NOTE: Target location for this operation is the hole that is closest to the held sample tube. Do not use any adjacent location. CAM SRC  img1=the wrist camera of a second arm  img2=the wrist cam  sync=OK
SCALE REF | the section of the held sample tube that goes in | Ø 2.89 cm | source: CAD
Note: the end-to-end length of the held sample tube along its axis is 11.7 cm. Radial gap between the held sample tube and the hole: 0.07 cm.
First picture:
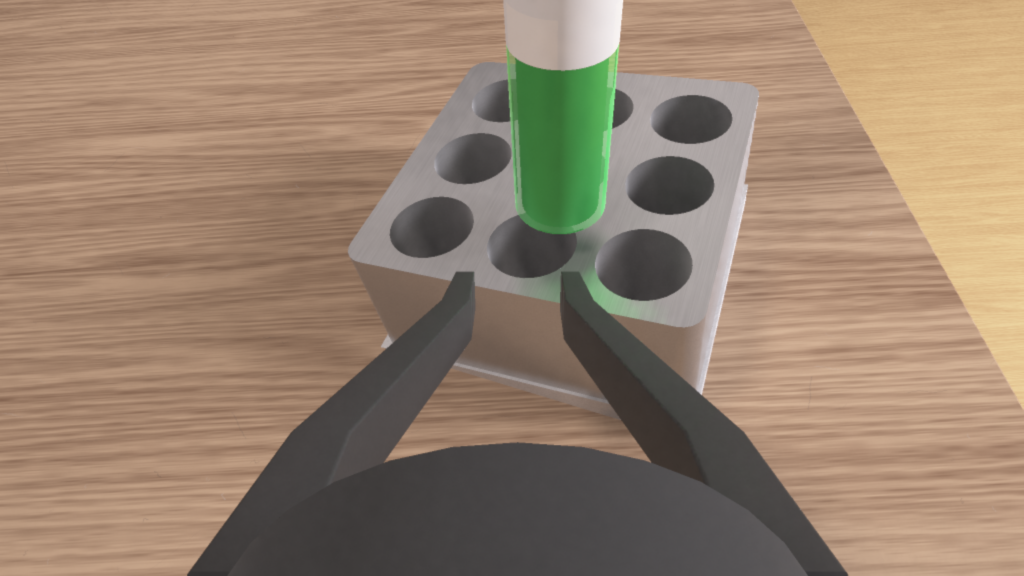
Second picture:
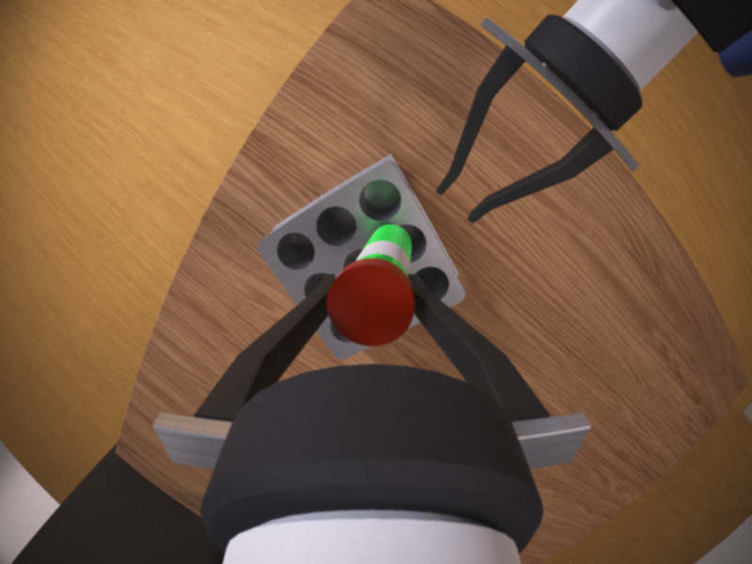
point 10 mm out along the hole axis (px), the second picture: (406, 248)
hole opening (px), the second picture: (406, 244)
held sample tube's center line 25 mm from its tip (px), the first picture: (560, 141)
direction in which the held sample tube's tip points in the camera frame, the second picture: [0.12, -0.32, 0.94]
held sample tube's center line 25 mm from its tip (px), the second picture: (388, 252)
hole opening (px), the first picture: (531, 243)
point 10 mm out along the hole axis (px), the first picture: (527, 222)
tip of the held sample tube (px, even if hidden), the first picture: (560, 204)

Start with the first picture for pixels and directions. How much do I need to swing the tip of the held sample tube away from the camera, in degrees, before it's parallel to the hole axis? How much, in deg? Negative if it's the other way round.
-0.8
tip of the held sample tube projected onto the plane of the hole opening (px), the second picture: (391, 240)

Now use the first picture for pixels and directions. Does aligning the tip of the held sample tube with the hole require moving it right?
no
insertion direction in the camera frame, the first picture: [0.14, 0.63, 0.76]
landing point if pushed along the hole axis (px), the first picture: (563, 230)
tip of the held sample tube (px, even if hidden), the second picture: (391, 244)

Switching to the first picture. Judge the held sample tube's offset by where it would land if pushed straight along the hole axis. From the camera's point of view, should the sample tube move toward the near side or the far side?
Toward the near side.

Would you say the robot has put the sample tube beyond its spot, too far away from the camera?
Yes
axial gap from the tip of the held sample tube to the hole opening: 12.2 mm
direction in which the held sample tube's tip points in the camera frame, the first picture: [0.04, 0.63, 0.77]
